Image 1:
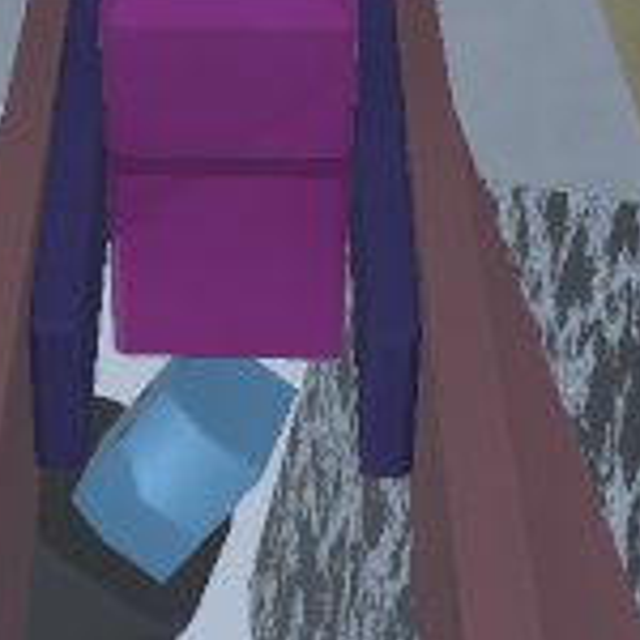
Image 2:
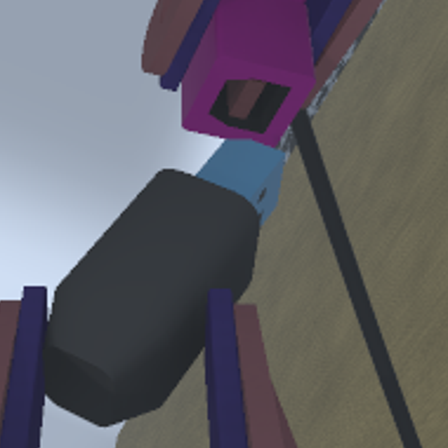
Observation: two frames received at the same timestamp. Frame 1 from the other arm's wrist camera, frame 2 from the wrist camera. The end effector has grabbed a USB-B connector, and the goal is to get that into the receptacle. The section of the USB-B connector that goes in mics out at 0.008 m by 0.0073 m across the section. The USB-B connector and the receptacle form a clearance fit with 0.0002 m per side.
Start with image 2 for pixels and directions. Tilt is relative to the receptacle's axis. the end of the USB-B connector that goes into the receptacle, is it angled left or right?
right
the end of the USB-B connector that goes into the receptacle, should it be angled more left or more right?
left
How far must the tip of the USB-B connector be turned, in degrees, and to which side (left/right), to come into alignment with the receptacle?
28 degrees, left
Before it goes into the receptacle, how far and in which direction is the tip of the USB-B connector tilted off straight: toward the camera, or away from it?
13° away from the camera
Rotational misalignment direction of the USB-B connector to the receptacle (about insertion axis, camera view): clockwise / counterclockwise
counterclockwise
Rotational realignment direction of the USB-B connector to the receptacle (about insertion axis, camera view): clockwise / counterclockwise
clockwise
